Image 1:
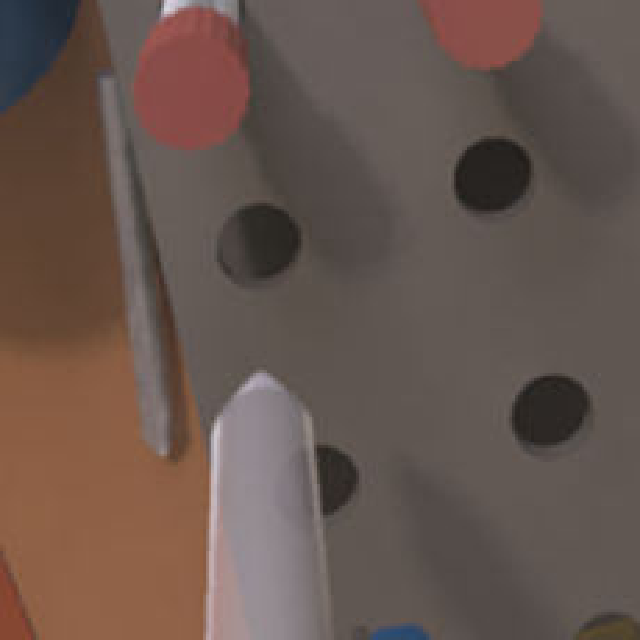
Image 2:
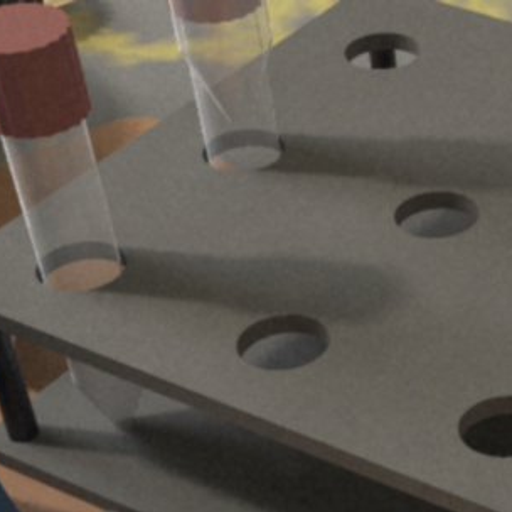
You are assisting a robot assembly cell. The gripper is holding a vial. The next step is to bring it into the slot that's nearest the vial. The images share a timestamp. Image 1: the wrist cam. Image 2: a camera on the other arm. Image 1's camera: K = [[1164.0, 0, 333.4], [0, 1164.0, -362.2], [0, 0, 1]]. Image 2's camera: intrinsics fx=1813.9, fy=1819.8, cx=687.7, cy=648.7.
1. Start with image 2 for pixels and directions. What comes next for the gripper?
It's lined up and straight, so guide it straight in.
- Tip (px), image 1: (261, 383)
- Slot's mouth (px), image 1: (259, 246)
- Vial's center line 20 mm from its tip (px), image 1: (264, 493)
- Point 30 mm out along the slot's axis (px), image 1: (262, 356)
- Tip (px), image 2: (239, 118)
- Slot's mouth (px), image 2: (283, 342)
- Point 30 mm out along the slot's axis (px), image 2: (248, 157)
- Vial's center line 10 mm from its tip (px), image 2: (226, 46)
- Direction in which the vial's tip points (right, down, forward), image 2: [-0.01, 0.70, 0.71]
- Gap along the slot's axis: 35.9 mm
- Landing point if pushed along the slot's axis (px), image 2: (281, 342)
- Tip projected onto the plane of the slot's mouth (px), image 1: (257, 247)
